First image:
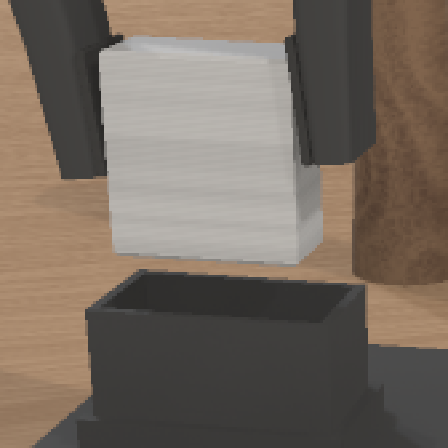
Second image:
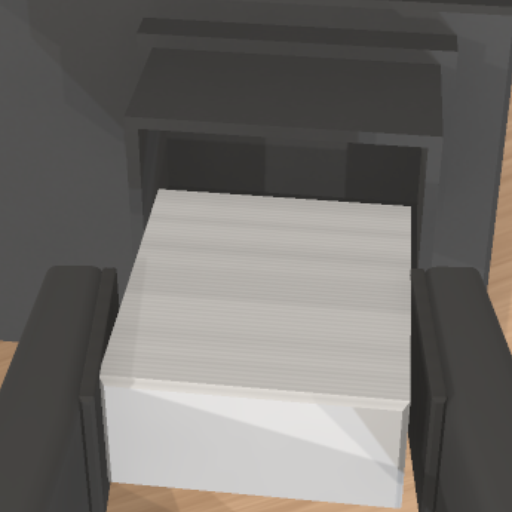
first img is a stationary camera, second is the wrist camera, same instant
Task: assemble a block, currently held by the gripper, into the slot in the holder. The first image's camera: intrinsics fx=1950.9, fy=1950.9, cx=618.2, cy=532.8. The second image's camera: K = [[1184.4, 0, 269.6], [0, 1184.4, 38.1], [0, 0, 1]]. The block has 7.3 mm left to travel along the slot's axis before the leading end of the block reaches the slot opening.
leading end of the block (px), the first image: (220, 250)
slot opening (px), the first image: (229, 296)
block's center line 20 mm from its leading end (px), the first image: (212, 119)
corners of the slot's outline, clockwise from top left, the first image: (99, 307), (145, 272), (353, 286), (320, 322)
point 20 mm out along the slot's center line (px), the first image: (223, 168)
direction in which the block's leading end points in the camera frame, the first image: [-0.03, 0.92, 0.40]
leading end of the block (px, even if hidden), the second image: (283, 243)
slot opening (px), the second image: (280, 205)
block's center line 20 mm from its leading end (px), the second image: (264, 367)
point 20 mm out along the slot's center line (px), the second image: (261, 317)
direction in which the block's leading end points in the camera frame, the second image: [0.11, -0.47, 0.88]
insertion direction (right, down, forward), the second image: [0.11, -0.47, 0.88]
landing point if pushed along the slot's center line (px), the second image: (289, 205)
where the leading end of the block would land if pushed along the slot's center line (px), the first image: (222, 296)
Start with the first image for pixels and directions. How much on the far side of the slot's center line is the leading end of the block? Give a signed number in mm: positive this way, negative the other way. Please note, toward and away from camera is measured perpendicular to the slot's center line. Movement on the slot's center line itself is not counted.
0.2
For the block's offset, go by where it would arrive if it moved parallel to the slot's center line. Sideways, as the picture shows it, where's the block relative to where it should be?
Too far left
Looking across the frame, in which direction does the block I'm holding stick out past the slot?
To the left.
